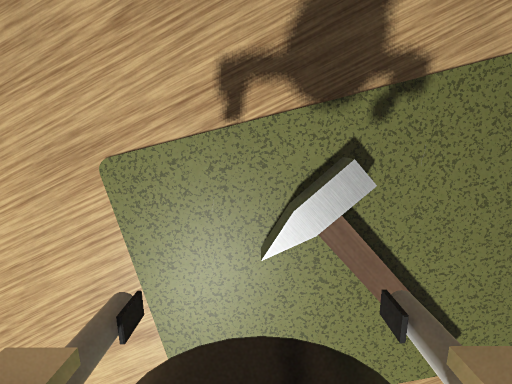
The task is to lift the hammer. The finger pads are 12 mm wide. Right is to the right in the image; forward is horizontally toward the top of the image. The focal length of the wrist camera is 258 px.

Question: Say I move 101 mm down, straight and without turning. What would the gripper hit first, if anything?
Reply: Nothing
